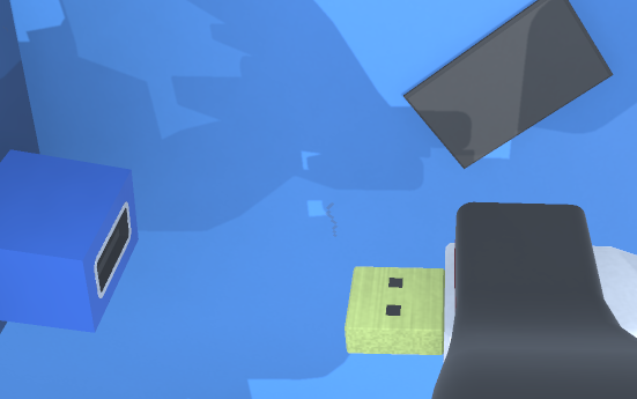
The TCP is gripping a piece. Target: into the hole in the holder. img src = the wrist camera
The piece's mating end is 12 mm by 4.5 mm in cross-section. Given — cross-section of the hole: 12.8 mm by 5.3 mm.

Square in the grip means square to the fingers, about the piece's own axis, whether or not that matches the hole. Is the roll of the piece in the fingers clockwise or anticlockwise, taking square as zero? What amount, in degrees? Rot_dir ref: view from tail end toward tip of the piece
0°
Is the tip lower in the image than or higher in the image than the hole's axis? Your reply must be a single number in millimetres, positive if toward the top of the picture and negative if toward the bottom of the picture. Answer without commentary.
-3
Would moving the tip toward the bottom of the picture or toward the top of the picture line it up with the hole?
Up
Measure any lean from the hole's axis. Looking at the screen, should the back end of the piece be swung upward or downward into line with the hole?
downward
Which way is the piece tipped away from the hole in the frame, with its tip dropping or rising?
dropping
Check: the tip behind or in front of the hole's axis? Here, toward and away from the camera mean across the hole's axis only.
In front
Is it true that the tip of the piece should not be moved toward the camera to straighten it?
No
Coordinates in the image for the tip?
[350, 308]
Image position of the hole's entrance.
[113, 248]
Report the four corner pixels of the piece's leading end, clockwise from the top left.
[353, 265], [355, 291], [346, 354], [344, 328]
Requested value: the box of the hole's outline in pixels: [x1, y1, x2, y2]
[95, 205, 129, 294]
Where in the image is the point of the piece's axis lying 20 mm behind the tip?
[506, 312]
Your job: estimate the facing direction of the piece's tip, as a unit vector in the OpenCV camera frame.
[-1.00, -0.02, -0.02]
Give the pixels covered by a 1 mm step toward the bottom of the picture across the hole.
7.4
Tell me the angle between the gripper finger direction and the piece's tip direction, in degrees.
90
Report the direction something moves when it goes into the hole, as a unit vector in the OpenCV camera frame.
[-0.98, -0.14, -0.16]
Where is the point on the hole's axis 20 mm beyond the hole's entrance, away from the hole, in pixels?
[264, 271]
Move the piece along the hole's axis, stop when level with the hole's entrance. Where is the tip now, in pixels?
[84, 270]
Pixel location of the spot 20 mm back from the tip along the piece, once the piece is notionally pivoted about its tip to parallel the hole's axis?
[501, 330]
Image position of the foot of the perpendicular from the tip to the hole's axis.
[352, 284]
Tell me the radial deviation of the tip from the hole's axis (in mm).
11
